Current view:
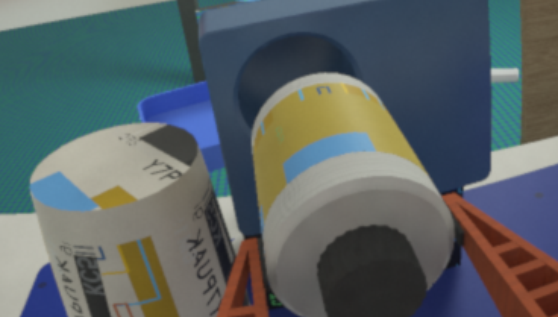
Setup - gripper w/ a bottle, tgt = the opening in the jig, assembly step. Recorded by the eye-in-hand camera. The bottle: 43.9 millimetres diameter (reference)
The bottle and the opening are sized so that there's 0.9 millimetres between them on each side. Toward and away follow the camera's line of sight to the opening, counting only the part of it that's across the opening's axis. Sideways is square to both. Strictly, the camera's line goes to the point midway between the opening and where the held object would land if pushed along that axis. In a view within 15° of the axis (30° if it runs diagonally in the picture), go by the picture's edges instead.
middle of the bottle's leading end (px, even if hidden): (320, 135)
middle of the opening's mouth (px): (299, 95)
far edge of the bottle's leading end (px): (340, 182)
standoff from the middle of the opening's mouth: 34.9 mm
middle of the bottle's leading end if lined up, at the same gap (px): (316, 137)
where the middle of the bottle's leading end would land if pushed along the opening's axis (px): (302, 94)

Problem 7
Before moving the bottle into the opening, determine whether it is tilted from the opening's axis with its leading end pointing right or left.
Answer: right

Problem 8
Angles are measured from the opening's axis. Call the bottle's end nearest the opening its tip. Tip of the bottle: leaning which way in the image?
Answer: Right
